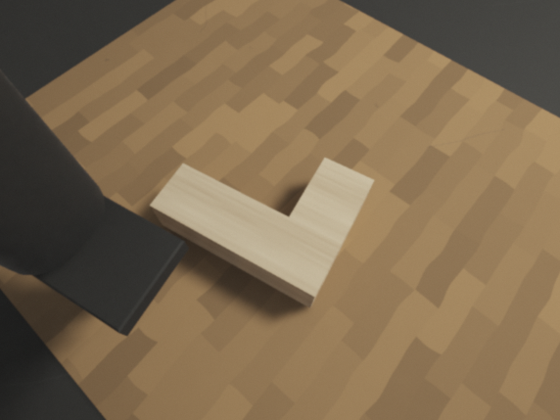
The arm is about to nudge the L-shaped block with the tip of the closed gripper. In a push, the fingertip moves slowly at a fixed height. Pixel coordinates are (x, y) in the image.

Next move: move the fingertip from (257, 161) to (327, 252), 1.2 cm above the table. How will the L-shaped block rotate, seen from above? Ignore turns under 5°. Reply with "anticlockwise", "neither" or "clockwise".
clockwise
